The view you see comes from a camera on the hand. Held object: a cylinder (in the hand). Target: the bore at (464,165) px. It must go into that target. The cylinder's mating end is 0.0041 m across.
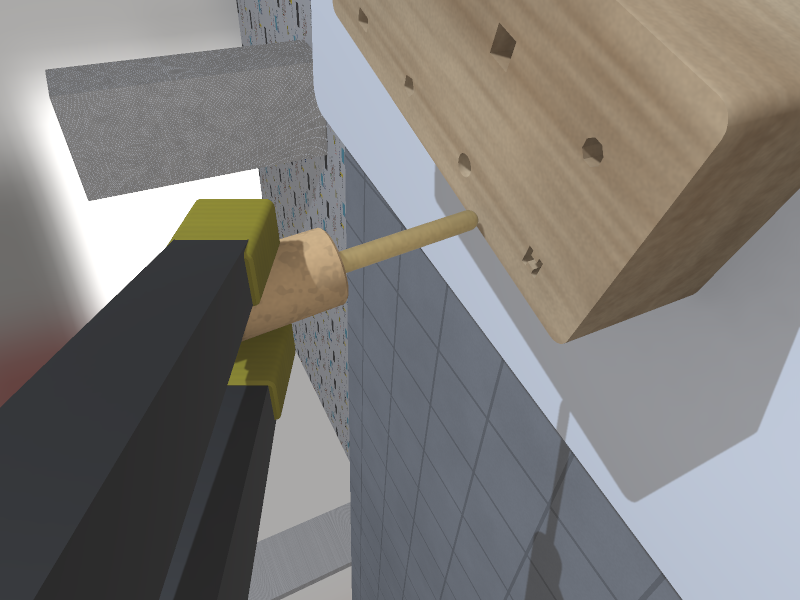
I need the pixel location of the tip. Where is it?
(476, 217)
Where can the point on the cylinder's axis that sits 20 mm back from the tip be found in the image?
(388, 247)
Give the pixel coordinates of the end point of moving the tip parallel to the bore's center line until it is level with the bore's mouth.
(480, 216)
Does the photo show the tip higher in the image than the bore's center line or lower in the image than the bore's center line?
lower
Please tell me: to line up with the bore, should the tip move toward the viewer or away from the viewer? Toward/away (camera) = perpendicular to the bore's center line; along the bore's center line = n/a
away
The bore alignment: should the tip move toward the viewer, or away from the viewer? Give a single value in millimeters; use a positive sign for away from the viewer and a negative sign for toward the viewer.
+2.0
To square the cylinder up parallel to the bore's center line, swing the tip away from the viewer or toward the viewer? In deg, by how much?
toward, 0.5°
